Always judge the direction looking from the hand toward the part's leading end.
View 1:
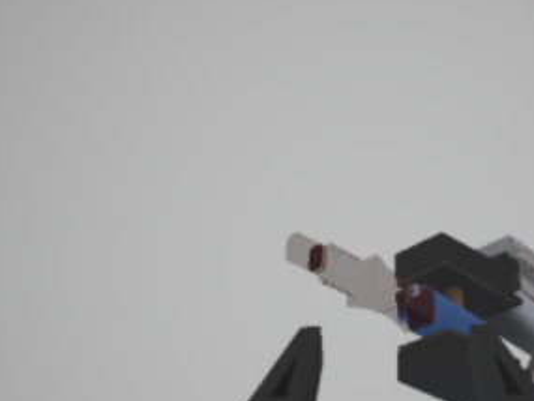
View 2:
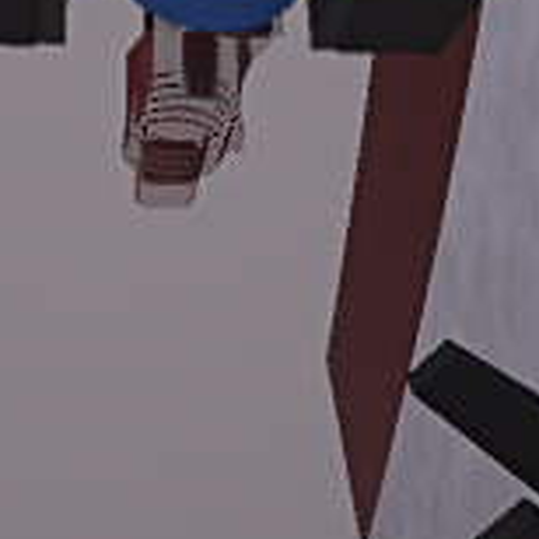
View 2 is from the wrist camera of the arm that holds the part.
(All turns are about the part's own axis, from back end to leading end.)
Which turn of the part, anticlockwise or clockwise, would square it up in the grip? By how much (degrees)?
0°
